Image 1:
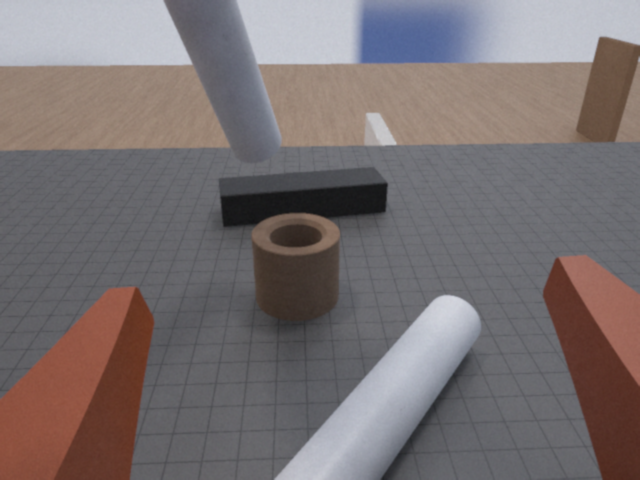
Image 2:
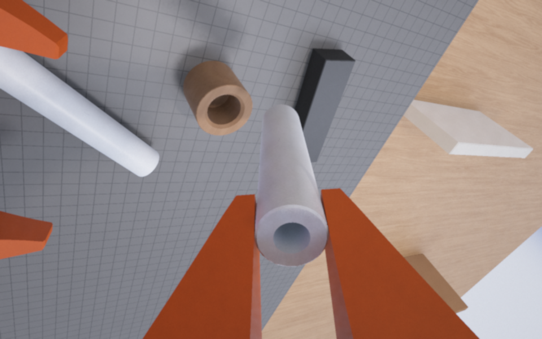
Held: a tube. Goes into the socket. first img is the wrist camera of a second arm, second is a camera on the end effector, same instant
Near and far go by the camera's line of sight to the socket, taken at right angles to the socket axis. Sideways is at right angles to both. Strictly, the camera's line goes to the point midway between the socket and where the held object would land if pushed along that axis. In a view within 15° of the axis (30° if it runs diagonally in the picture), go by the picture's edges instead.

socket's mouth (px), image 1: (295,232)
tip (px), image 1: (256,143)
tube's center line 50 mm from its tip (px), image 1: (220,50)
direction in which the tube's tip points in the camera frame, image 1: [0.16, 0.51, 0.84]
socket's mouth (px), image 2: (225,111)
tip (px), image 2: (280,122)
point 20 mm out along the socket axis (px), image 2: (235,128)
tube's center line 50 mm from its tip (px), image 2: (283,153)
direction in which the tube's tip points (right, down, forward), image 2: [0.00, -0.41, 0.91]
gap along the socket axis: 34.8 mm
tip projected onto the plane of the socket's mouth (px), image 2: (258,93)
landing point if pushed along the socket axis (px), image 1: (261,213)

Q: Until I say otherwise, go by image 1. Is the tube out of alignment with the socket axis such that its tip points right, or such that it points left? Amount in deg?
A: right, 12°

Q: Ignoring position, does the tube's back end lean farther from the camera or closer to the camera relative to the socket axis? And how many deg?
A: closer, 29°

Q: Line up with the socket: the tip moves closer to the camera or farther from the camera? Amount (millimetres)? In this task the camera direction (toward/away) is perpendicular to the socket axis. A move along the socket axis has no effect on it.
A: closer, 20.3 mm

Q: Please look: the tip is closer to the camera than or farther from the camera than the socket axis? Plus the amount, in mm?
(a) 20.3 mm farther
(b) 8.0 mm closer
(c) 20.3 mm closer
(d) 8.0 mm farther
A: a

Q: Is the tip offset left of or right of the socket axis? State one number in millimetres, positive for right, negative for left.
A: -15.6

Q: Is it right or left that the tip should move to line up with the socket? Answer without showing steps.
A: right

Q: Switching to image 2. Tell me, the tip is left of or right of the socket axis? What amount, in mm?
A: right, 25.4 mm

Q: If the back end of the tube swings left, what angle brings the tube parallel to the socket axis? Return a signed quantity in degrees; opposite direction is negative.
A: -11

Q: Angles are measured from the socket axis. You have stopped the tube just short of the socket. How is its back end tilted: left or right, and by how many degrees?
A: Left, 11°
